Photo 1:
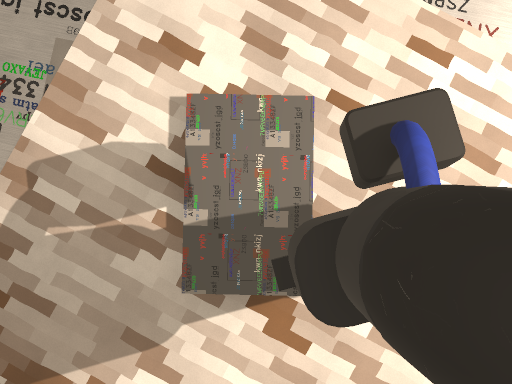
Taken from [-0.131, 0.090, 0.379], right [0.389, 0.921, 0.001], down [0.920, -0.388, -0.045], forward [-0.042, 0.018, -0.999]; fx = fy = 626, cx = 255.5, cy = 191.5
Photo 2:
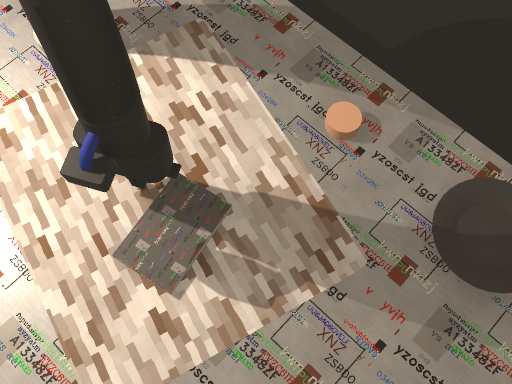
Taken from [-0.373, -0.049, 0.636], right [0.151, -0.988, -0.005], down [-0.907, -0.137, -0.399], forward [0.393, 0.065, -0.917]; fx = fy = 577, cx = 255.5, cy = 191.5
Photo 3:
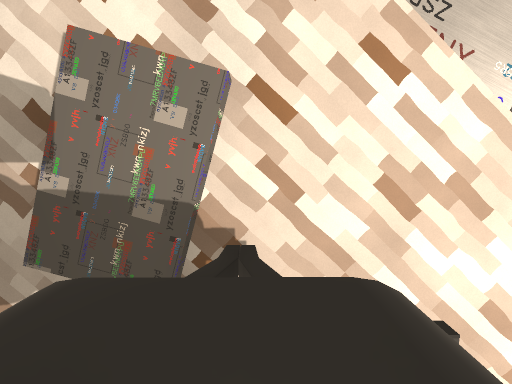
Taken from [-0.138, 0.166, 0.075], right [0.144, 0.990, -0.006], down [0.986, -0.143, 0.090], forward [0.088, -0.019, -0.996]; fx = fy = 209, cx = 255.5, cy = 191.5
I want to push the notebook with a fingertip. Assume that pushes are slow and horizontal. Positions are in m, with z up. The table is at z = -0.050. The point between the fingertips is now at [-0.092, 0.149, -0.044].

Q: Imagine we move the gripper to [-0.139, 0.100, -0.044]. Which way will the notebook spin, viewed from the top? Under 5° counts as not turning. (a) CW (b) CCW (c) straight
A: c

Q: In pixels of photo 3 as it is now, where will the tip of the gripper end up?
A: [145, 187]

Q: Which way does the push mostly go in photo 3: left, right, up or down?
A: left

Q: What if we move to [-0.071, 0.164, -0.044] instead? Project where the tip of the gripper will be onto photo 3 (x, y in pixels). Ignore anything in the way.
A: [270, 285]

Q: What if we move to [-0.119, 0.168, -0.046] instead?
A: [265, 203]

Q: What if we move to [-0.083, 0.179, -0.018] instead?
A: [301, 286]
